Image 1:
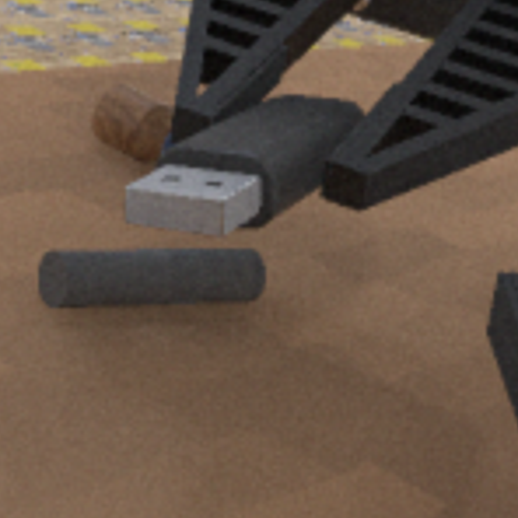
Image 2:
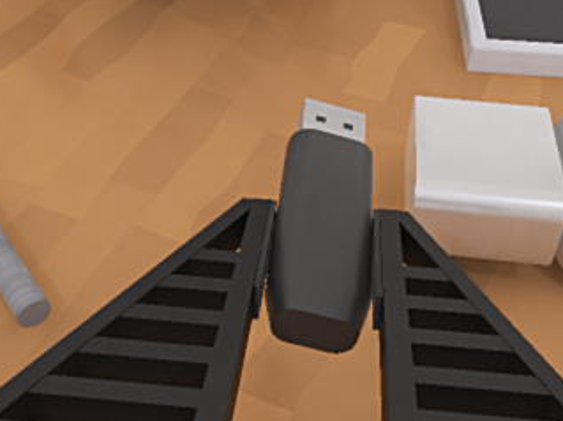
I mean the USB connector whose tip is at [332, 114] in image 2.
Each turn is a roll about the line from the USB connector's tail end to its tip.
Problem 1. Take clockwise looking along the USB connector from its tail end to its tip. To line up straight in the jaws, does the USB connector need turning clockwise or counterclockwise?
Counterclockwise
